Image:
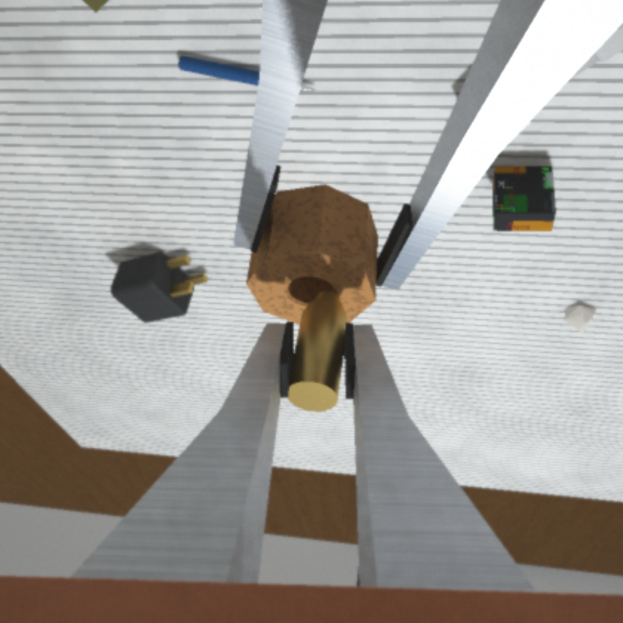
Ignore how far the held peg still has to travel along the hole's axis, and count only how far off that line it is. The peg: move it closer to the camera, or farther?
Closer

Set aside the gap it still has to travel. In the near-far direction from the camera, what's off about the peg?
It's too far from the camera.

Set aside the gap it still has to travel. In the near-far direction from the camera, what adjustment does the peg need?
Move it nearer the camera.

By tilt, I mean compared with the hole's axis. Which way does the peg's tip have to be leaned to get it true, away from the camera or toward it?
Toward

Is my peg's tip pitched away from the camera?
Yes.

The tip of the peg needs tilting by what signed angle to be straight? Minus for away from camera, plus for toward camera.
+8°

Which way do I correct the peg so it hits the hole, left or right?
left

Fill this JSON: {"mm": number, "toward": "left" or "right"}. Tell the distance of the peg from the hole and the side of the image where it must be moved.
{"mm": 5.7, "toward": "left"}

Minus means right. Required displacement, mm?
5.7 mm

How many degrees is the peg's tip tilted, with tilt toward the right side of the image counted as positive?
3°

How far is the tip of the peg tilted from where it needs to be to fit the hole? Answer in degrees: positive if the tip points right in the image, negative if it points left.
+3°

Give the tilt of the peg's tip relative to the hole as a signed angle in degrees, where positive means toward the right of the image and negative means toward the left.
+3°
